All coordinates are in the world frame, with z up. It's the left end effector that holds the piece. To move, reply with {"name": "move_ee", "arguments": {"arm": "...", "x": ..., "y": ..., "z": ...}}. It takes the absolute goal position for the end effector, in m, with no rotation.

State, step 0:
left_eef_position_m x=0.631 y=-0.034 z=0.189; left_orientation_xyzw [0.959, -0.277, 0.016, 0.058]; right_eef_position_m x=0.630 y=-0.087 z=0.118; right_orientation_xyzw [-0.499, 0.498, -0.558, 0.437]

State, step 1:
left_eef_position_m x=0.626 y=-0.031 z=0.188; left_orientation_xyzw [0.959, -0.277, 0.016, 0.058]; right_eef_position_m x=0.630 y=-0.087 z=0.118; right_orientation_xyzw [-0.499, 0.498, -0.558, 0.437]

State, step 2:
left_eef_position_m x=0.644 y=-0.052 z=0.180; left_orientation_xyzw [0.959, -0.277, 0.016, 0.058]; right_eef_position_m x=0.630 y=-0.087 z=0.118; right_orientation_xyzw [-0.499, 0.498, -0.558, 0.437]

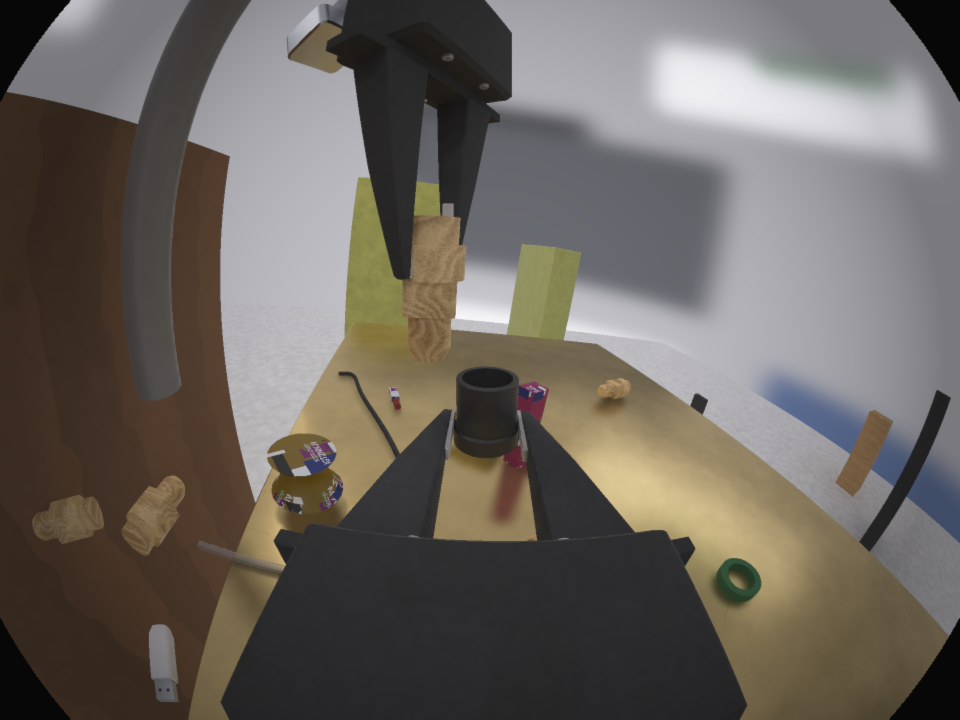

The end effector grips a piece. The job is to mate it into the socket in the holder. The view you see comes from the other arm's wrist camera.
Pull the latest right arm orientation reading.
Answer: [-0.499, 0.498, -0.558, 0.437]
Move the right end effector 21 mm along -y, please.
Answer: {"name": "move_ee", "arguments": {"arm": "right", "x": 0.630, "y": -0.108, "z": 0.118}}
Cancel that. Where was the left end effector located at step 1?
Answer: x=0.626 y=-0.031 z=0.188
